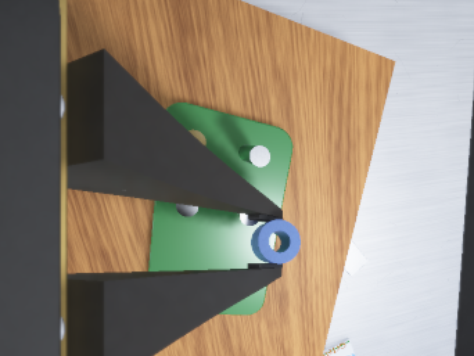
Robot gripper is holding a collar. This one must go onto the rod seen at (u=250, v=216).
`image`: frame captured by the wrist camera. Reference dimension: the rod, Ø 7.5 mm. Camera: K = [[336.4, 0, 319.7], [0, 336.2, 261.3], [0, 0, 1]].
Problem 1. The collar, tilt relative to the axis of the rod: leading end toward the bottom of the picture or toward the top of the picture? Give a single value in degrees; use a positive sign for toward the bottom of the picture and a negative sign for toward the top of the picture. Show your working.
Leading end at [270, 242]
10 mm back along its center line: [278, 241]
If it were straight, that would be at [276, 250]
The difference has a component of 7.7 px toward the top of the picture
At about 2.6 px/mm, that's 7.7 / 2.6 = 3.0 mm
Its back end leans asin(3.0 / 10) = 17° that way, so its leading end points toward the bottom of the picture
Answer: 17
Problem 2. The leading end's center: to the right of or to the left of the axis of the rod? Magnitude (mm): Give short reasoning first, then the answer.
Leading end at [270, 242], rod at [250, 216]
Gap along the axis ≈ 2.5 mm
Pushed straight on, it lands at [269, 241]
Its miss has a component of 17.9 px to the right
Scale that way ≈ 2.55 px/mm
Offset = 17.9 / 2.55 = 7.0 mm
Answer: 7.0 mm right
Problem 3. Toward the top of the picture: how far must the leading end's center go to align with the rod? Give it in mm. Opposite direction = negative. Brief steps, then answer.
Leading end at [270, 242], rod at [250, 216]
Gap along the axis ≈ 2.5 mm
Pushed straight on, it lands at [269, 241]
Its miss has a component of 26.1 px toward the bottom of the picture
Scale that way ≈ 2.48 px/mm
Offset = 26.1 / 2.48 = 10.5 mm
Answer: 10.5
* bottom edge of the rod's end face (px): [250, 226]
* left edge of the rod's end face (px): [240, 217]
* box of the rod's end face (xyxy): [240, 206, 259, 226]
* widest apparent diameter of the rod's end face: 20 px
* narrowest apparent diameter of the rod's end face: 19 px
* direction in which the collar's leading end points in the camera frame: [-0.41, -0.01, 0.91]
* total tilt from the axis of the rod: 18°
